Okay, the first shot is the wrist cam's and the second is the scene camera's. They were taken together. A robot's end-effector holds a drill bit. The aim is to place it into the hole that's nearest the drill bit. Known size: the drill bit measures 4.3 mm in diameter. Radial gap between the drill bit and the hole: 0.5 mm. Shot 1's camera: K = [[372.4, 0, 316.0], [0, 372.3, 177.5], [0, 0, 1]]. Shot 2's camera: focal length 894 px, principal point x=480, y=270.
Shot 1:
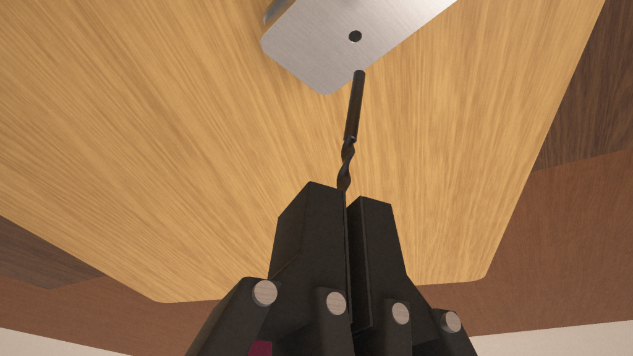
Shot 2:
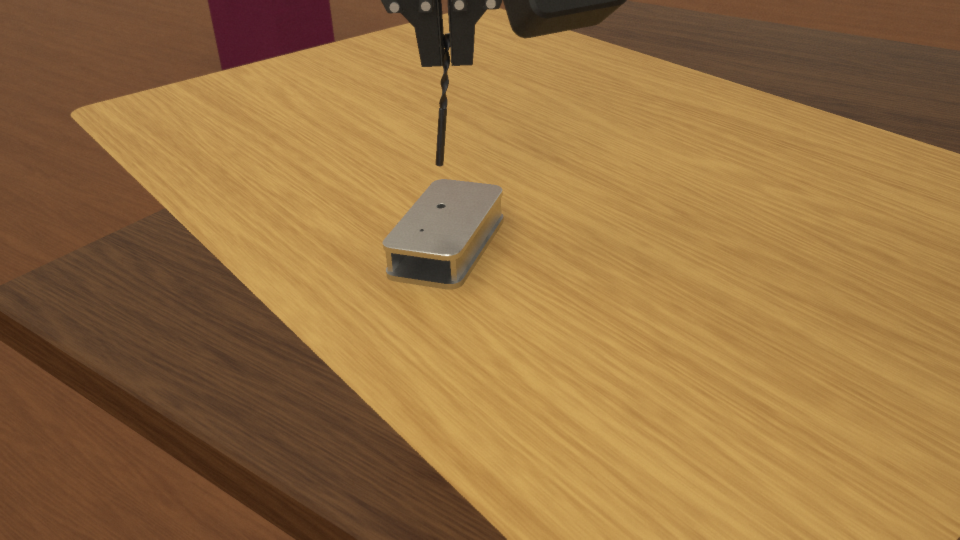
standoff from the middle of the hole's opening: 25.1 mm
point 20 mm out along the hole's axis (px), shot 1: x=358, y=68
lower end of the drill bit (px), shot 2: x=439, y=165
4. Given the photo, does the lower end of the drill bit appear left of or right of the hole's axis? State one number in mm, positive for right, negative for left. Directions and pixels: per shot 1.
0.2
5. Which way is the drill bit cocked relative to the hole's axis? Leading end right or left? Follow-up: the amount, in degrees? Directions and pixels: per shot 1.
right, 10°
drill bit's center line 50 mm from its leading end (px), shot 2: x=445, y=71
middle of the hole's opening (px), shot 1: x=355, y=36
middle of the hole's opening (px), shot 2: x=441, y=205
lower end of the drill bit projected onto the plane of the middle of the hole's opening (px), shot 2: x=442, y=207
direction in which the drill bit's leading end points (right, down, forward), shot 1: [0.16, -0.83, 0.53]
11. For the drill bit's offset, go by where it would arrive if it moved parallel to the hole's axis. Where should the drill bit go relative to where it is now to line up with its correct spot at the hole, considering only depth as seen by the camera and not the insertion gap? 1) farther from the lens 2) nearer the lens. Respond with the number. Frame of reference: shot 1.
1
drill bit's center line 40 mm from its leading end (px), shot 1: x=346, y=164
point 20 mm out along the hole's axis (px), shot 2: x=438, y=172
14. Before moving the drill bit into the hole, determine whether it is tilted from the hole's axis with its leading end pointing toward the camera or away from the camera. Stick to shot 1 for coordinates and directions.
toward
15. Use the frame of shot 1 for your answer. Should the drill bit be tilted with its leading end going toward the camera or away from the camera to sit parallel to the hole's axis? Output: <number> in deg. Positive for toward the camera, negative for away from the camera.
-2
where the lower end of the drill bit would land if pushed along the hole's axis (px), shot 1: x=355, y=32
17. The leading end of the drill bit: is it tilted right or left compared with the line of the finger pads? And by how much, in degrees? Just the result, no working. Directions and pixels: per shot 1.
right, 7°
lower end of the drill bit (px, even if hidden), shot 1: x=359, y=73
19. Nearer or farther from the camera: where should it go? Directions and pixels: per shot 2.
farther
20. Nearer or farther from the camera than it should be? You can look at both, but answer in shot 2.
nearer
